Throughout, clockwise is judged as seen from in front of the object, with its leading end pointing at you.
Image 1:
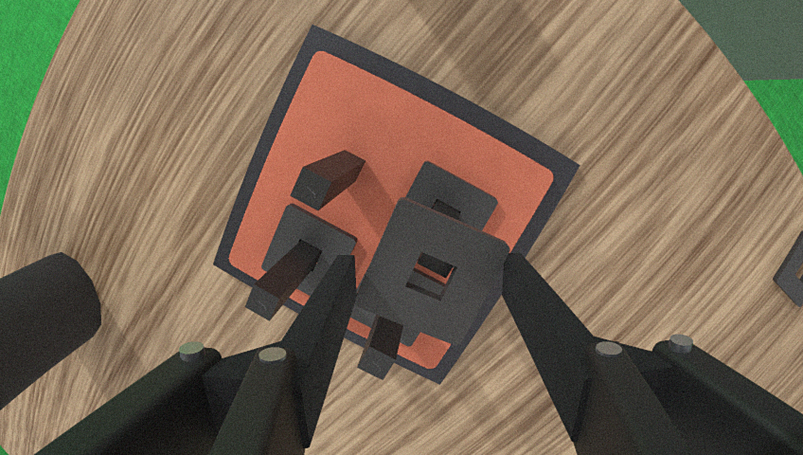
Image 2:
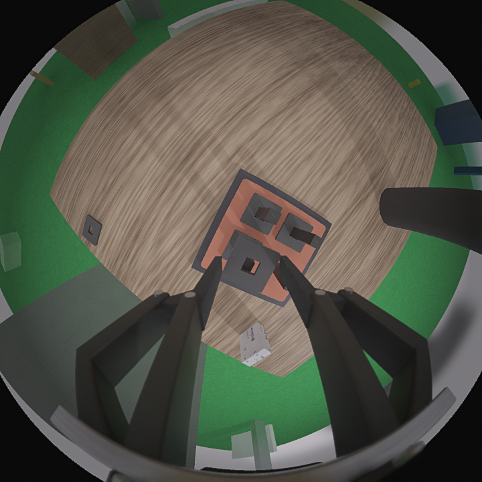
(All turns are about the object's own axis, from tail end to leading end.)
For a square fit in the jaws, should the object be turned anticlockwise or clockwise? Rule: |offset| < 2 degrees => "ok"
Clockwise
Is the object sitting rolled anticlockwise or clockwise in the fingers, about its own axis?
Anticlockwise
